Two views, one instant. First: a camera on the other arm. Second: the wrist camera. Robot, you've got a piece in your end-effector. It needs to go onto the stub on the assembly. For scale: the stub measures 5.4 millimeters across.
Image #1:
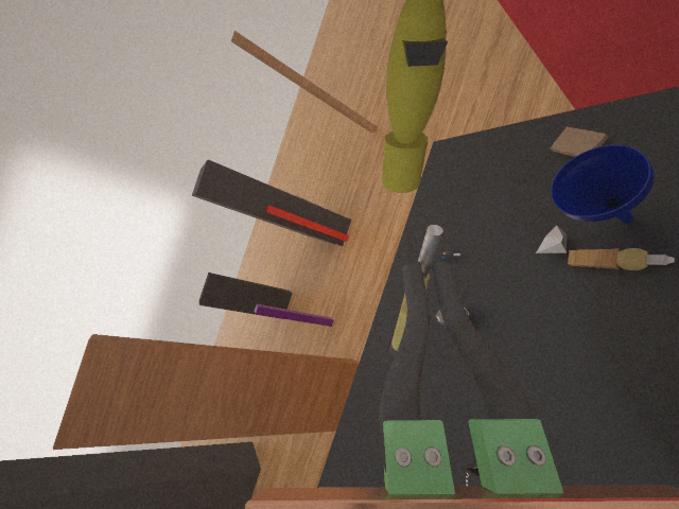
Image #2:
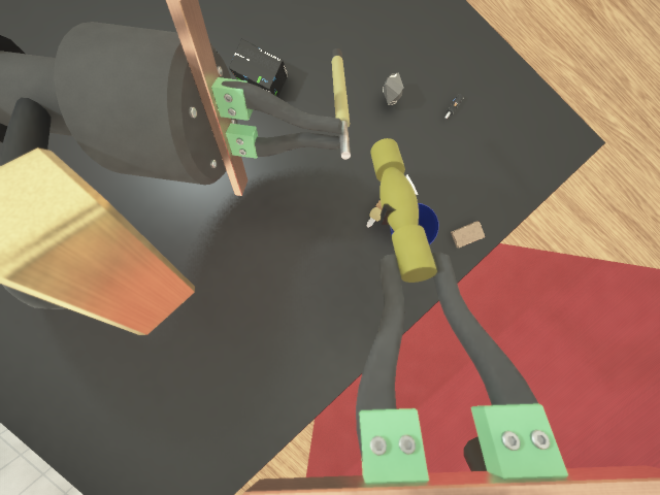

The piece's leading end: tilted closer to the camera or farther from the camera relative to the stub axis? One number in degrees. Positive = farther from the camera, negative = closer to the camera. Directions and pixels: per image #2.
0

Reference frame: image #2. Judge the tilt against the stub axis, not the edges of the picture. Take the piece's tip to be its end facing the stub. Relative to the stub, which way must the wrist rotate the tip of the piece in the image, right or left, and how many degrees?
Right, 3 degrees

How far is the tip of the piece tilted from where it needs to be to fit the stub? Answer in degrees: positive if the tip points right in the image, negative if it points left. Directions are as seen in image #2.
-3°

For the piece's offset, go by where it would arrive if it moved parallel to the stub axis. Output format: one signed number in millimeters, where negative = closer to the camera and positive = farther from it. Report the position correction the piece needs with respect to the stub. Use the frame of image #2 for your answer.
5.0

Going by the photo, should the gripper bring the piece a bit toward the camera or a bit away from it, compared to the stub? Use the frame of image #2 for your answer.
A bit away from the camera, 5.0 mm.

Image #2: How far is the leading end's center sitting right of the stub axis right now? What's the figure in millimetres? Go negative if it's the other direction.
20.8

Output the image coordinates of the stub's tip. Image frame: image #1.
[435, 230]

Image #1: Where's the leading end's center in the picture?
[400, 182]

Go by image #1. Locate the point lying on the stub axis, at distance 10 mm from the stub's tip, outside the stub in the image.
[441, 208]

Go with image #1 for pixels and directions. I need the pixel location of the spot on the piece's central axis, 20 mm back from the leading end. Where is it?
[407, 129]

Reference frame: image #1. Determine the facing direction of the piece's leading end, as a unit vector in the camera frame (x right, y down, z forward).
[0.05, 0.67, 0.74]

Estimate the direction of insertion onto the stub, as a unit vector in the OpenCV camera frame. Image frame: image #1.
[0.03, 0.64, 0.77]

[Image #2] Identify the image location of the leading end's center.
[384, 149]

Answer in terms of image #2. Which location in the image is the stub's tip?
[345, 155]

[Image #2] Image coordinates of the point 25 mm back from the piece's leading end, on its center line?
[393, 184]

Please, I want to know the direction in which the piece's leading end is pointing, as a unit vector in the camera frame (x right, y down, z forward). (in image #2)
[-0.08, -0.85, 0.52]

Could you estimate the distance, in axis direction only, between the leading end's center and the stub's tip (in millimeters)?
7.1

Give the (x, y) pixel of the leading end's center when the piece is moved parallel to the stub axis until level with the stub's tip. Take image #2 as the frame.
[382, 140]

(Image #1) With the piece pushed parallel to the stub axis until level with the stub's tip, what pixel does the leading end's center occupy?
[398, 197]

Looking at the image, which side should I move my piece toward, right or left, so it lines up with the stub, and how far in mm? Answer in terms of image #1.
Right, 15.8 mm

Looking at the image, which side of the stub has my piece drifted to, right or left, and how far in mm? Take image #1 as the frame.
Left, 15.8 mm
